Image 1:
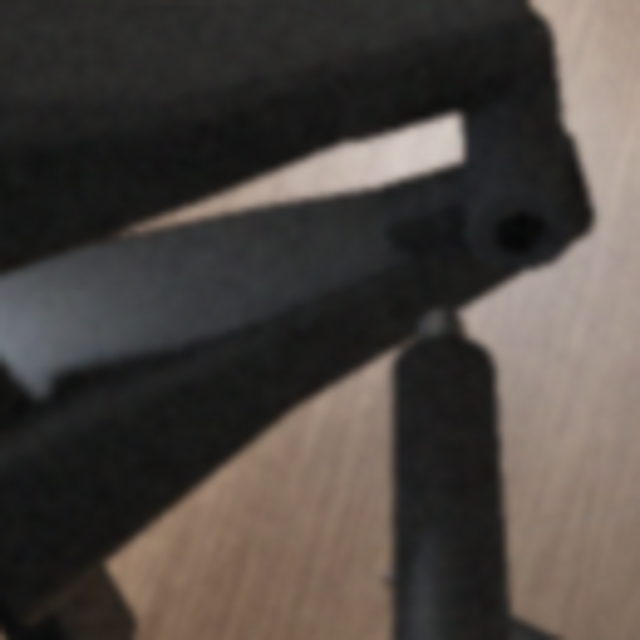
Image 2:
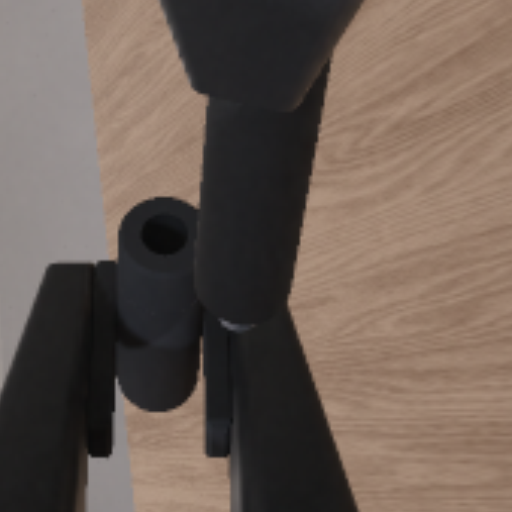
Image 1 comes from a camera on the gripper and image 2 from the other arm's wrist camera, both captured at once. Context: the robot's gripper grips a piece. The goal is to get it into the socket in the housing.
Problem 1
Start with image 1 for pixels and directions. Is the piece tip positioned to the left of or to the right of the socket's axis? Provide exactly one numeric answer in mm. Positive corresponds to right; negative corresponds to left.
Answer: -6.1
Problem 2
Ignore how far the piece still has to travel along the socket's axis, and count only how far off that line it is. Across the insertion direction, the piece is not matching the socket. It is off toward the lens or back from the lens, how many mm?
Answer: Back from the lens, 7.5 mm.
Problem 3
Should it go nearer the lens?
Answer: Yes
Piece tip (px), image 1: (442, 326)
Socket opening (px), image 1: (521, 233)
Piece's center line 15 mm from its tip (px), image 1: (447, 477)
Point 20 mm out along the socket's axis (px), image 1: (537, 435)
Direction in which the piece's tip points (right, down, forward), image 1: [-0.04, -0.61, 0.79]
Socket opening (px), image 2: (164, 234)
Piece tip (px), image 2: (238, 311)
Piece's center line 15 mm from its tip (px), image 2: (252, 202)
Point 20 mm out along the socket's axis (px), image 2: (171, 82)
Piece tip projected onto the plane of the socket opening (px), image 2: (237, 319)
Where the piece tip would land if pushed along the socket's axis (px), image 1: (442, 315)
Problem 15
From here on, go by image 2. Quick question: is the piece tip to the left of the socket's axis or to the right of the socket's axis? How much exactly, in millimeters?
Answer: 6.6 mm right
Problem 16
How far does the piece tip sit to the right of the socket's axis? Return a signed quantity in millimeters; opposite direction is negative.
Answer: 6.6
